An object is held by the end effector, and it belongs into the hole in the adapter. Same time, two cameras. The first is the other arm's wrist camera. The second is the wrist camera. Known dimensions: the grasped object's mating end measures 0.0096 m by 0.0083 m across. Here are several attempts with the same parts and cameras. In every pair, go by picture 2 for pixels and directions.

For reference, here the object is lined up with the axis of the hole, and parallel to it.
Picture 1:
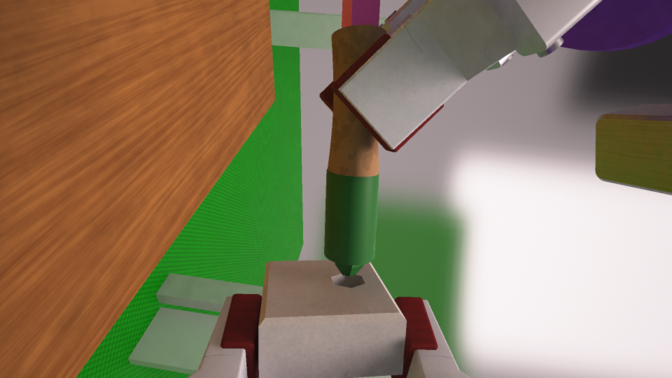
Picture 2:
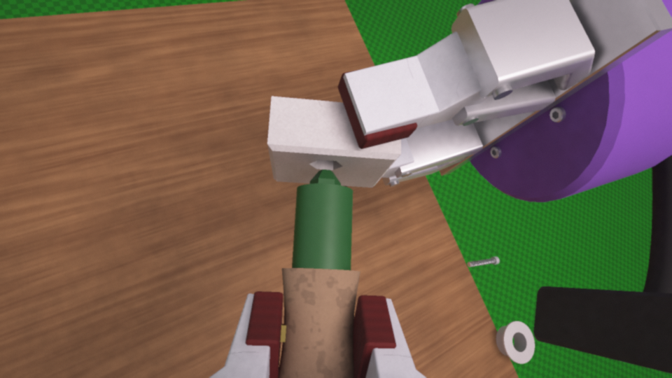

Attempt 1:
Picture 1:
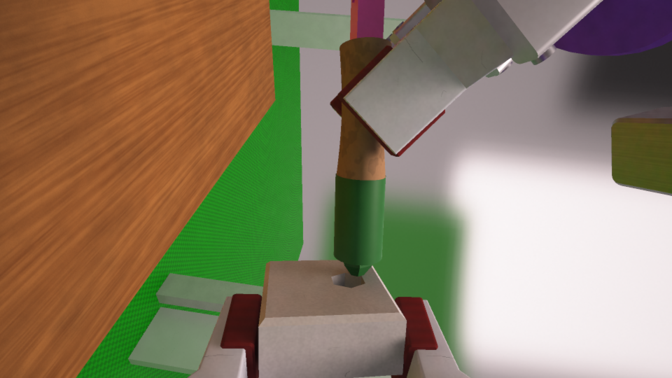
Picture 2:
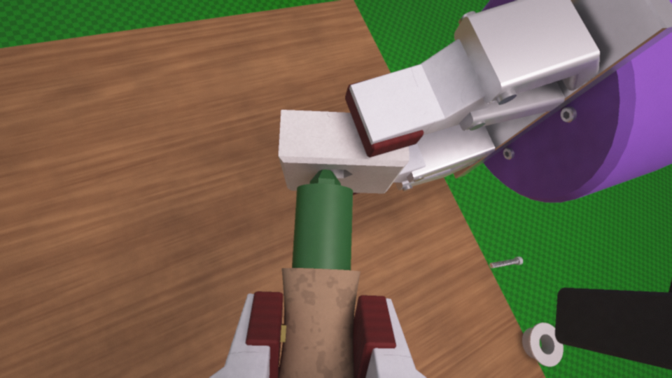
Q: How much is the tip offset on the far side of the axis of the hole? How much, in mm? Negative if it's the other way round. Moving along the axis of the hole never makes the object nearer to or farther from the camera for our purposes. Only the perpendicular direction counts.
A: -3
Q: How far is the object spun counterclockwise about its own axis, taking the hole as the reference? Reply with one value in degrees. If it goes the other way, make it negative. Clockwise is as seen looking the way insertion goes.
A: -3
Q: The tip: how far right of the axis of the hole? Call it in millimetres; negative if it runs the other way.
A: -3
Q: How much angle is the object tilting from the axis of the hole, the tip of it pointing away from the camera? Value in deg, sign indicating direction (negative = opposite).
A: 0

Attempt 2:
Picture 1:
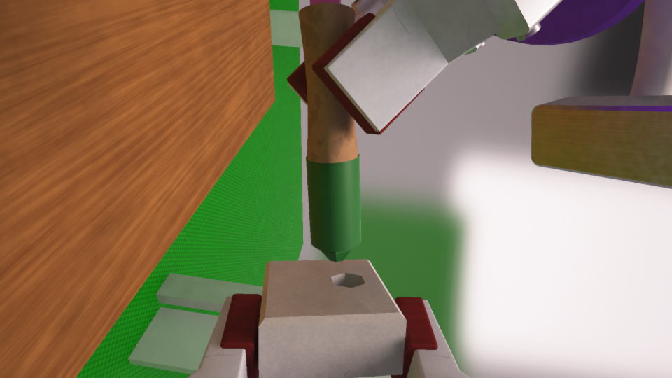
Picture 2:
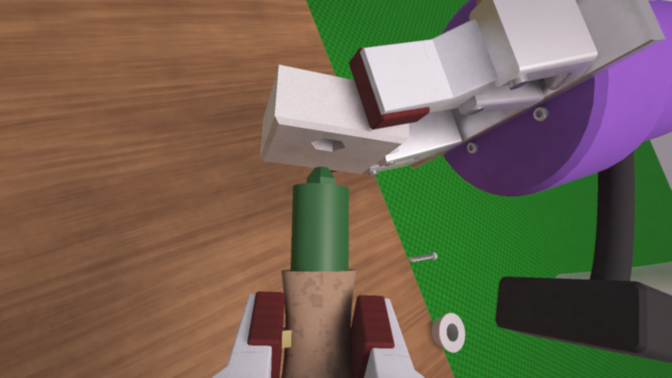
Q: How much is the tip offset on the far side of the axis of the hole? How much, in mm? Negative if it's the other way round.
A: 3
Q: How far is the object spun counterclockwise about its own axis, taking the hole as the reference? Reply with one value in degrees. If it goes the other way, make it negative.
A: -10
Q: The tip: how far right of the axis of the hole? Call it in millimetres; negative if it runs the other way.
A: -2
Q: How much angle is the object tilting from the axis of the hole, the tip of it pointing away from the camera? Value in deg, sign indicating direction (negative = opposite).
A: -5

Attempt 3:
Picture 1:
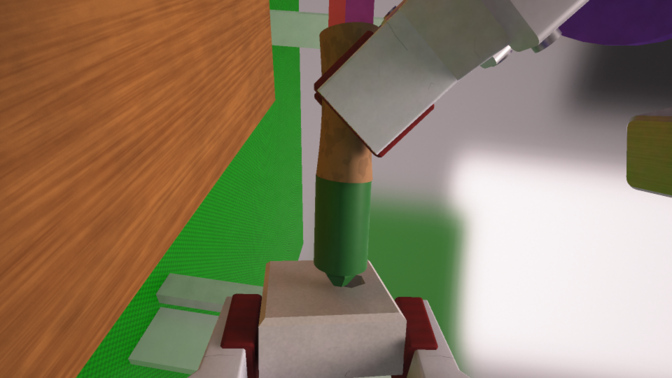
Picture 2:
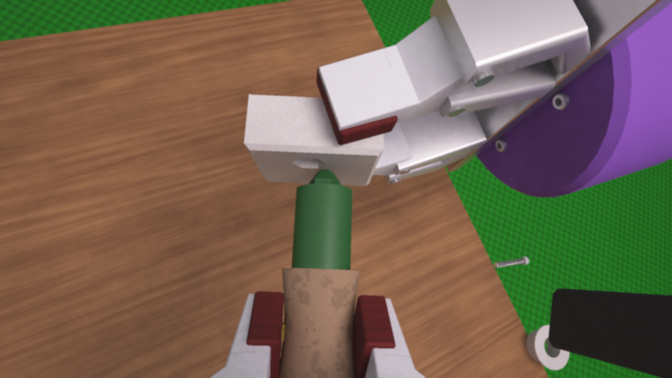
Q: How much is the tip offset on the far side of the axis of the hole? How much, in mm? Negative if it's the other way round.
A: 3
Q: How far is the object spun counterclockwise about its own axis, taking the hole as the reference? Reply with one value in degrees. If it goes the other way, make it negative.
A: 7
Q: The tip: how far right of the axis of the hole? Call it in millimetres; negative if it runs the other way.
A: 5
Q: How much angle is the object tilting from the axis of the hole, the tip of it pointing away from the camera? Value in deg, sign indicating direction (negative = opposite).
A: 0
